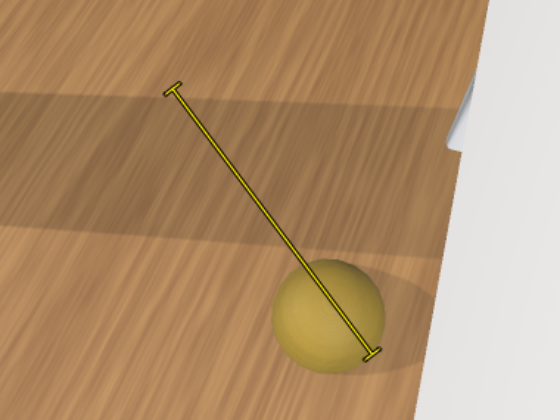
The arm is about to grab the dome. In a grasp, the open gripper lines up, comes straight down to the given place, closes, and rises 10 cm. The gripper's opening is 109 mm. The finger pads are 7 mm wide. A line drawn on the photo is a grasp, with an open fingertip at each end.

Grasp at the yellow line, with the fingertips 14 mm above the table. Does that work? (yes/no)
no
